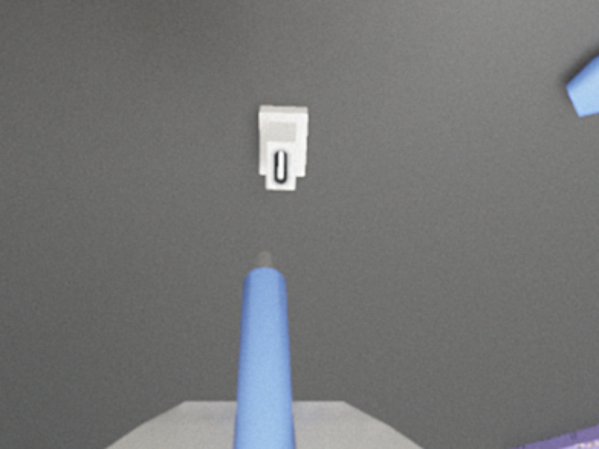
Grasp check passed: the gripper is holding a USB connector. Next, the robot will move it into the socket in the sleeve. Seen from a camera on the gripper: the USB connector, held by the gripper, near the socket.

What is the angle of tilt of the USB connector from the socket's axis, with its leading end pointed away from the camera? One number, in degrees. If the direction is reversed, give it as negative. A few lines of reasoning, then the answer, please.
If it were straight, the USB connector would be seen about 47° from end-on
It's seen about 32° from end-on
Its tail end leans 47 - 32 = 15° toward the camera, so its leading end points away from the camera
Final answer: 15
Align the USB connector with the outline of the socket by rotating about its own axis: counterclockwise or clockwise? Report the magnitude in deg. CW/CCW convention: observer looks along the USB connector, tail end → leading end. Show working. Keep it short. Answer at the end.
Across its leading end, its midline runs from (256, 274) to (272, 274)
Matched to the socket, that would run from (256, 274) to (272, 274)
So it's rolled about 0°
Final answer: 0°
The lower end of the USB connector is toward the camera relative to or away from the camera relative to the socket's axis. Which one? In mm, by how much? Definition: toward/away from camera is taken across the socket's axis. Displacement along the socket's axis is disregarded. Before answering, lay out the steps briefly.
Leading end at (264, 274), socket at (280, 167)
Gap along the axis ≈ 43.9 mm
Pushed straight in, it lands at (280, 114)
Its miss has a component of 53.1 px toward the camera
Scale that way ≈ 4.2 px/mm
Offset = 53.1 / 4.2 = 12.6 mm
Final answer: Toward, 12.6 mm
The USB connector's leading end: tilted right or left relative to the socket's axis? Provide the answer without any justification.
Left
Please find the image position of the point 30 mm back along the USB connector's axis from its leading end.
(264, 414)
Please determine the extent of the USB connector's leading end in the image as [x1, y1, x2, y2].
[256, 250, 272, 296]
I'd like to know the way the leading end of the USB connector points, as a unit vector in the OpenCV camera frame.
[0.00, -0.62, 0.79]
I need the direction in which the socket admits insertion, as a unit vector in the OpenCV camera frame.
[0.08, -0.79, 0.60]
